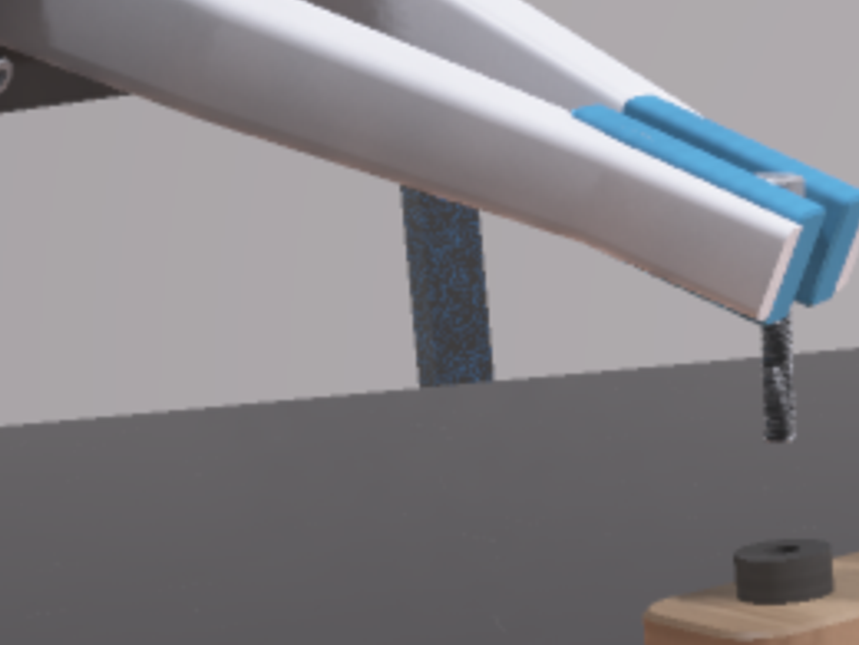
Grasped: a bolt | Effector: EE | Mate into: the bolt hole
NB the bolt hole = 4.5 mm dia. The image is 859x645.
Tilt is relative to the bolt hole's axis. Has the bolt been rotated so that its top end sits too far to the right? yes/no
yes

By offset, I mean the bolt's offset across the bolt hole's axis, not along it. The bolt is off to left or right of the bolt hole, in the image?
Right

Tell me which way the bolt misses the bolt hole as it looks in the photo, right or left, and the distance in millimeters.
Right, 0.6 millimeters

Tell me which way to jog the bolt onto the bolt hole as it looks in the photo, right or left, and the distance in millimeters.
Left, 0.6 millimeters
